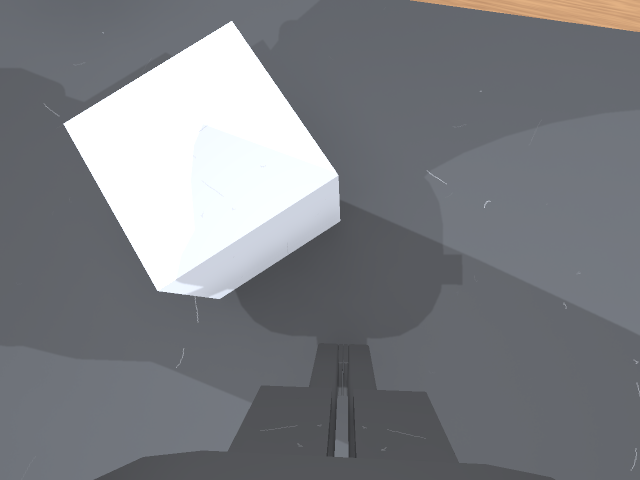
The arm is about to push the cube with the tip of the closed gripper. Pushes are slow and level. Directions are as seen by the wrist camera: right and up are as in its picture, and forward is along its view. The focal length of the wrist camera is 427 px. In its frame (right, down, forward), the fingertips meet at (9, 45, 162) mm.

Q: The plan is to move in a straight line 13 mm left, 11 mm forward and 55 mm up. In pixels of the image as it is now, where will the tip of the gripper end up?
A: (308, 214)

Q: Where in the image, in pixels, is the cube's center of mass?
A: (224, 180)

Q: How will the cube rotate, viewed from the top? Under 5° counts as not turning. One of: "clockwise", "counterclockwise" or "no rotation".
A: counterclockwise

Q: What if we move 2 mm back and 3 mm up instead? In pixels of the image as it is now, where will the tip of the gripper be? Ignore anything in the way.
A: (343, 350)

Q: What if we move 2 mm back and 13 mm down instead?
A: (343, 395)

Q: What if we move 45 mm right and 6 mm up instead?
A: (460, 342)
